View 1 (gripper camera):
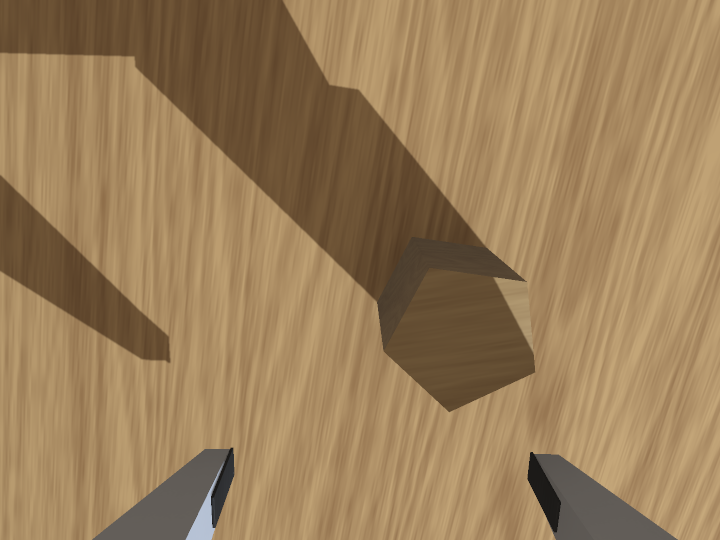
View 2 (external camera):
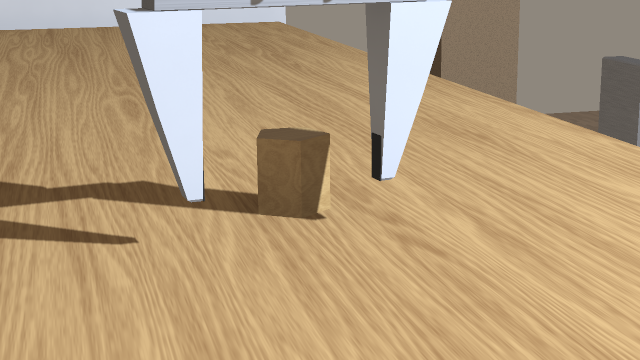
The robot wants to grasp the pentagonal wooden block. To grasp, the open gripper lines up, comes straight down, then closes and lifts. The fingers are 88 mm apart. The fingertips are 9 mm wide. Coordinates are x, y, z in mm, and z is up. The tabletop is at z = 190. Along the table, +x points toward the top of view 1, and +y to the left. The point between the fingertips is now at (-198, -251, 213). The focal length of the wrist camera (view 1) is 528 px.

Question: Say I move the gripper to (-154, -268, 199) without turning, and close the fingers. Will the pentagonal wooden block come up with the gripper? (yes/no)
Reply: yes

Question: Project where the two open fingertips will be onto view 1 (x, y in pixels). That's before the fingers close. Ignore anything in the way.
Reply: (293, 303) and (580, 309)

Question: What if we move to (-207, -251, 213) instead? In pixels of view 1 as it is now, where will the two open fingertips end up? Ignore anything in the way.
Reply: (235, 485) and (526, 489)

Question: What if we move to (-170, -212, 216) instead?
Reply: (86, 375) and (400, 381)
